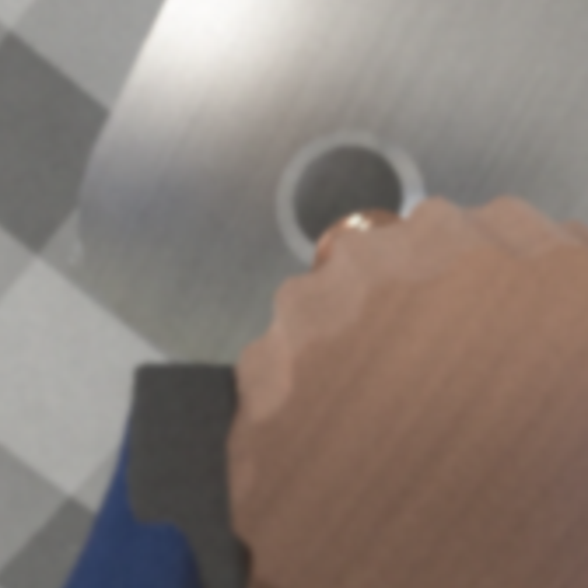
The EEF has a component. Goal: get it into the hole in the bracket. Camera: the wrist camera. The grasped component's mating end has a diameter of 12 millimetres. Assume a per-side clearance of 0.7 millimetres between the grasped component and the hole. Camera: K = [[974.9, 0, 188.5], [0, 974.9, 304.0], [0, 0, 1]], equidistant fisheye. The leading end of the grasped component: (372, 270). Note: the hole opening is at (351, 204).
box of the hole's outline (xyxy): [294, 147, 407, 259]
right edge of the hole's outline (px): (407, 205)
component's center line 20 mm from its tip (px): (419, 351)
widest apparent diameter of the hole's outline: 115 px
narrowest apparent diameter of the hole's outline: 111 px
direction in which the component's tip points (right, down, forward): [0.01, -0.33, 0.94]
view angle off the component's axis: 20°
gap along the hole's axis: 23.2 mm
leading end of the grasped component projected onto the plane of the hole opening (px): (337, 210)
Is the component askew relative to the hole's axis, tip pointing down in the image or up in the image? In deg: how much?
0°
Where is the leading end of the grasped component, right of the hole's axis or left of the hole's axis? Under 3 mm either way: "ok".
ok
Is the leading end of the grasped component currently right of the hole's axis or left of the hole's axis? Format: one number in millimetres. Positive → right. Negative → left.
-1.6
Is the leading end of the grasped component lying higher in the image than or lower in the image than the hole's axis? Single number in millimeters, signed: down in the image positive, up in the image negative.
0.8
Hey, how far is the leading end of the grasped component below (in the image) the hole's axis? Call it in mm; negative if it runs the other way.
0.8
